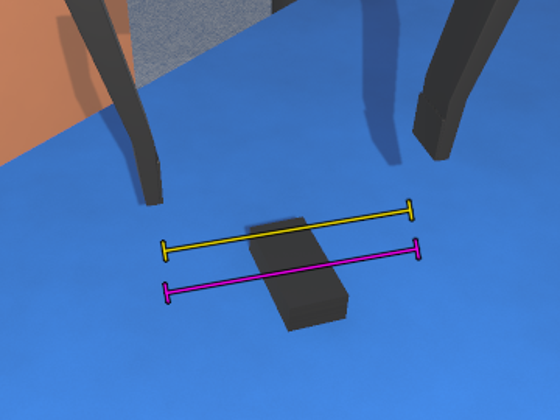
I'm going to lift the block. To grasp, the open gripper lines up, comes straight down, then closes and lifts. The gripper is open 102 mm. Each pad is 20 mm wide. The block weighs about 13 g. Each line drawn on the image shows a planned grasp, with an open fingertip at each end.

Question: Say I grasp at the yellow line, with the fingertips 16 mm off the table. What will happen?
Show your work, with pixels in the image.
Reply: Open fingertips: [164, 251] and [410, 210]
Way in: clear.
Between the pads: nothing. They close 4 mm short of it.
Answer: The fingers miss it, and close on air.
